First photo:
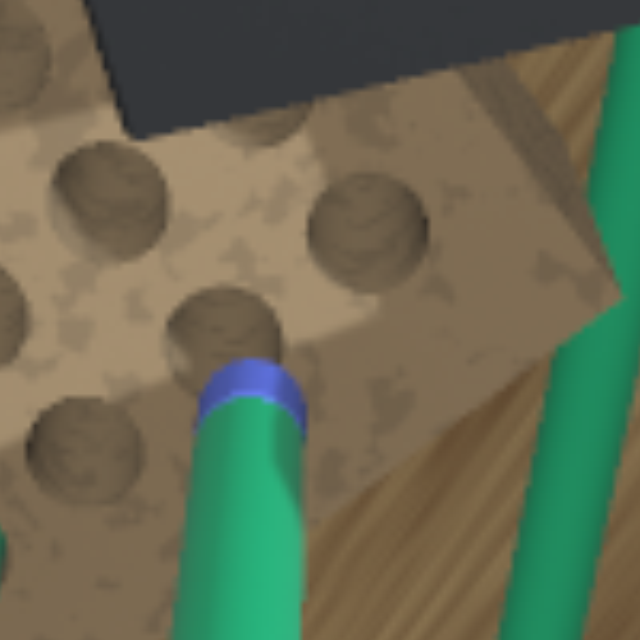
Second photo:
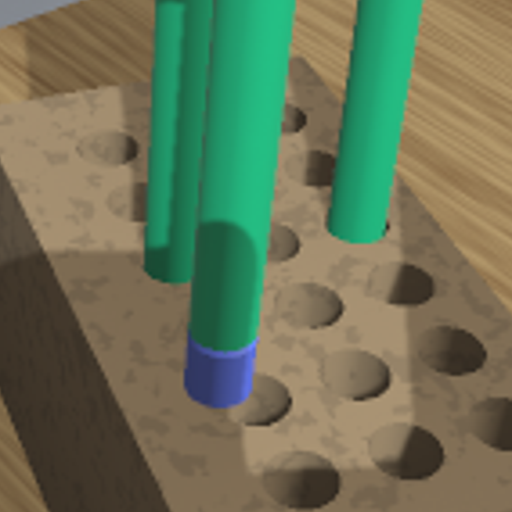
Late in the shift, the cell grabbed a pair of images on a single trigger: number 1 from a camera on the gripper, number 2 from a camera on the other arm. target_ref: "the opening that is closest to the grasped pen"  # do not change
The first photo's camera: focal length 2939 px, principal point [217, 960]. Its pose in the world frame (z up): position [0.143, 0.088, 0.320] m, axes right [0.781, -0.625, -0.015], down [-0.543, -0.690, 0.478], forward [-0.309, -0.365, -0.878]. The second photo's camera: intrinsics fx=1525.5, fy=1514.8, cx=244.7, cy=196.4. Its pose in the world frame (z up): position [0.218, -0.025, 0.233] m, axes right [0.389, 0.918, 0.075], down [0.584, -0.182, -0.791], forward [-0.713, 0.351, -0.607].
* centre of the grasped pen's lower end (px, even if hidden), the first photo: [252, 408]
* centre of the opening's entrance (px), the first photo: [223, 345]
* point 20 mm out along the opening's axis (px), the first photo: [219, 428]
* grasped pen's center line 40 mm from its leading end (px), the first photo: [238, 600]
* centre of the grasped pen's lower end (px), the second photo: [217, 390]
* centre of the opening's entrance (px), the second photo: [254, 399]
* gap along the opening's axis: 2 mm
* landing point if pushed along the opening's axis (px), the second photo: [216, 403]
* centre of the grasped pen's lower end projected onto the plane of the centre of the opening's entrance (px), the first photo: [252, 398]
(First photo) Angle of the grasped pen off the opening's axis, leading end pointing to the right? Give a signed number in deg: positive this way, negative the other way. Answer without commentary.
1
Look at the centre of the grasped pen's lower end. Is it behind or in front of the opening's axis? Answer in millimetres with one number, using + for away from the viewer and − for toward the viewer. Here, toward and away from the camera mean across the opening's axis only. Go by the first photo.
4
